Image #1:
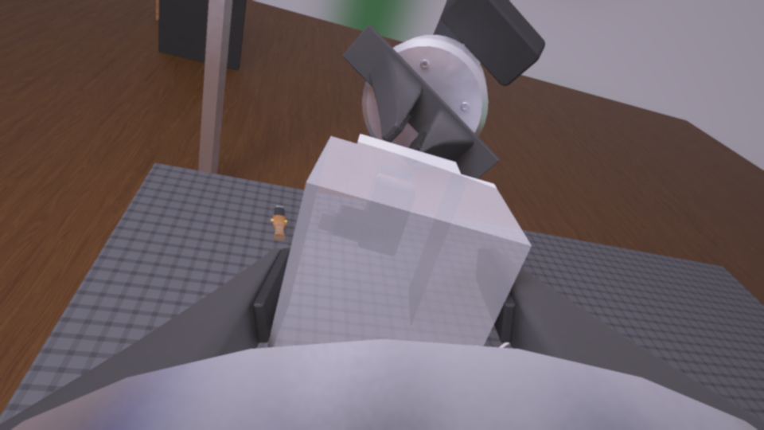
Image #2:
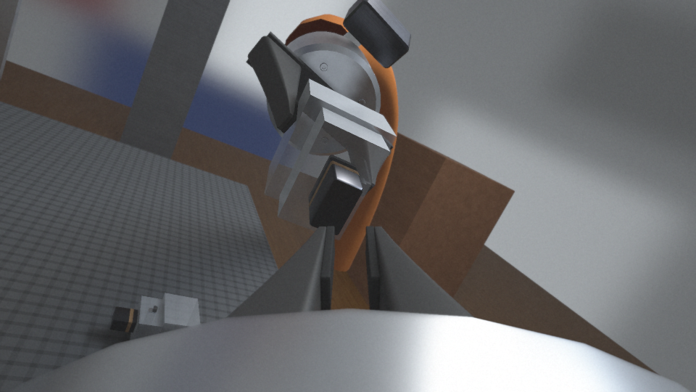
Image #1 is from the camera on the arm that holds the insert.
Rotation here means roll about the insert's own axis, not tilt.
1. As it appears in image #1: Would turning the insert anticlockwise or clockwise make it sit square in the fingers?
Anticlockwise
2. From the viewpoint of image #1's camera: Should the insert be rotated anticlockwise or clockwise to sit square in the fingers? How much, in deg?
16.4 deg anticlockwise
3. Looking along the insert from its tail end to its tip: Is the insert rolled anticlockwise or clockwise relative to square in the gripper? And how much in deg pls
16.4 deg clockwise
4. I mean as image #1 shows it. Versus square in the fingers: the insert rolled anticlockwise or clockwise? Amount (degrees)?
16.4 deg clockwise
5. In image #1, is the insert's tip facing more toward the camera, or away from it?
Away
